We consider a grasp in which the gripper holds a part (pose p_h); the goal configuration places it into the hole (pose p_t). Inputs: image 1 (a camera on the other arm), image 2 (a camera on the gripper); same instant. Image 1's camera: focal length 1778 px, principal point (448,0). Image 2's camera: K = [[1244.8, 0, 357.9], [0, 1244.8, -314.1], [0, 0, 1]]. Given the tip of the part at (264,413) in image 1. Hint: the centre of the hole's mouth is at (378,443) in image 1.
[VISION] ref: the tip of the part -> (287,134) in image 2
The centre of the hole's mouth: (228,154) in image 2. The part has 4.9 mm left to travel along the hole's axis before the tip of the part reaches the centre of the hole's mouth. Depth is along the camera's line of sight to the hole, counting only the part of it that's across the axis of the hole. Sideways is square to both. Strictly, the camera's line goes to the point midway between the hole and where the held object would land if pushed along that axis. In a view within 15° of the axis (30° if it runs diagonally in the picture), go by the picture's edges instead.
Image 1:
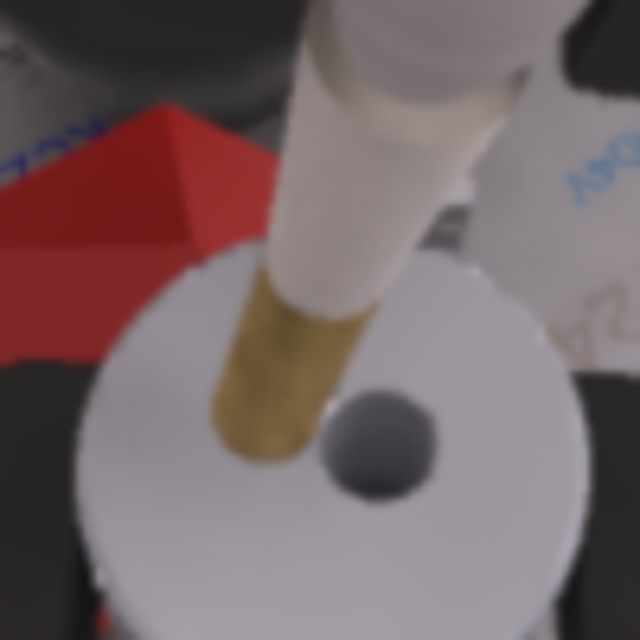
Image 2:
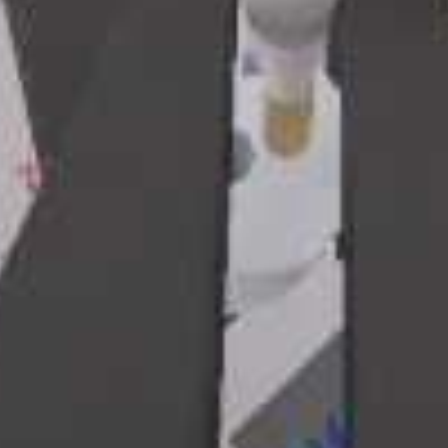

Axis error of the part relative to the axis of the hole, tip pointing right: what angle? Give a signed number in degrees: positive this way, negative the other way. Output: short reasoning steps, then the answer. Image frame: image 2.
Tip at (287,134)
30 mm back along its center line: (289,15)
If it were straight, that would be at (350,17)
The difference has a component of 55.2 px left
At about 12.03 px/mm, that's 55.2 / 12.03 = 4.6 mm
Its tail end leans asin(4.6 / 30) = 9° that way, so its tip points right
Answer: 9

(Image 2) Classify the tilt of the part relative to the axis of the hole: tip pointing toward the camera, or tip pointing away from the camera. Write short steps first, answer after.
If it were straight, the part would be seen about 21° from end-on
It's seen about 18° from end-on
Its tail end leans 21 - 18 = 3° toward the camera, so its tip points away from the camera
Answer: away

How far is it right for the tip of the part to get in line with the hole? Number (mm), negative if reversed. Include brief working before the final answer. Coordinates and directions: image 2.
Tip at (287,134), hole at (228,154)
Gap along the axis ≈ 4.9 mm
Pushed straight in, it lands at (279,149)
Its miss has a component of 43.5 px right
Scale that way ≈ 9.6 px/mm
Offset = 43.5 / 9.6 = 4.5 mm
Answer: -4.5

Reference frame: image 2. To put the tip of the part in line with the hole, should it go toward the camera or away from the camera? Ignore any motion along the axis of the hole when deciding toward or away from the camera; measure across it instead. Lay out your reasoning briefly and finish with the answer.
Image 2: tip at (287,134), hole at (228,154)
Image 1: tip at (264,413), hole at (378,443)
Let g be the gap along the axis, d the offset away from image 2's camera, and s the offset to the right in image 2
s ≈ 4.5 mm
In image 2 it looks 4.2 mm out along the axis: 0.32 g + 0.95 d - 0.05 s = 4.2
In image 1 it looks 0.8 mm out along the axis: 0.36 g - 0.86 d + 0.36 s = 0.8
Solving: g = 4.9 mm, d = 3.0 mm
Answer: toward
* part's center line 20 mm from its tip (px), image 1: (347,213)
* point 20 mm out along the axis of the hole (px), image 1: (396,255)
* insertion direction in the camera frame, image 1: [-0.07, 0.57, 0.82]
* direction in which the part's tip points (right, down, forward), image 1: [-0.24, 0.55, 0.80]
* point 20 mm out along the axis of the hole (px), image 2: (258,86)
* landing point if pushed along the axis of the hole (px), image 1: (266,452)
